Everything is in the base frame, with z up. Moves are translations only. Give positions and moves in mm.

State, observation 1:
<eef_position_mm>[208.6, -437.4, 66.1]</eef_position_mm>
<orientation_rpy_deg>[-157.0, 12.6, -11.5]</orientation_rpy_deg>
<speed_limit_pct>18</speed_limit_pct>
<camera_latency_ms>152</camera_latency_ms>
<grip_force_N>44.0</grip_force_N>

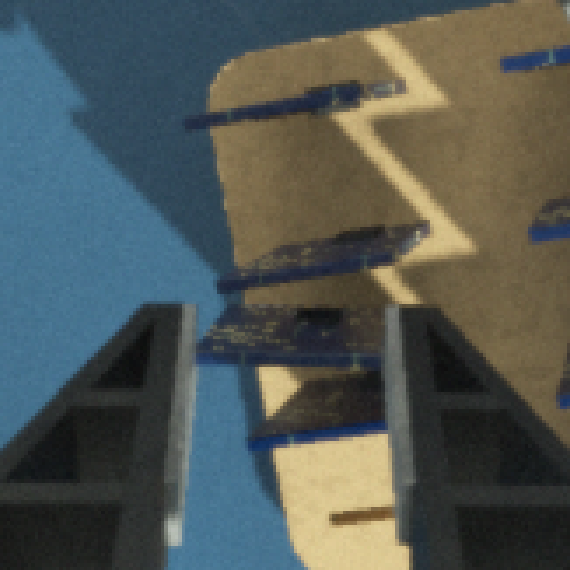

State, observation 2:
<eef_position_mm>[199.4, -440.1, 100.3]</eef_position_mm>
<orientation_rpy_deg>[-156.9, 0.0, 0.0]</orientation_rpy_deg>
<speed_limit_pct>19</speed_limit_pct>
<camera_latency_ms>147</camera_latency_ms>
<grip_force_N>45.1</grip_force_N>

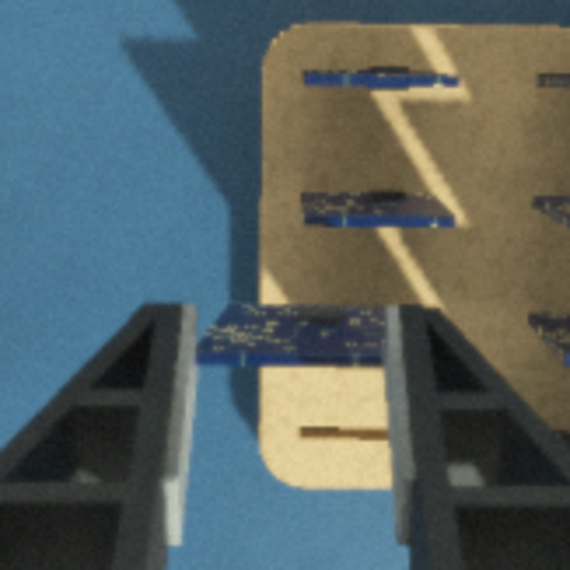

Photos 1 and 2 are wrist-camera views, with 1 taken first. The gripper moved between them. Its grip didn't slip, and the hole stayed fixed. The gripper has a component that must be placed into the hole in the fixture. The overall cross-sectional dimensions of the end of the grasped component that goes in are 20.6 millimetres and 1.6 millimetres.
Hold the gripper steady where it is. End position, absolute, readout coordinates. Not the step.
[199.4, -440.1, 100.3]
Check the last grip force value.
45.1 N
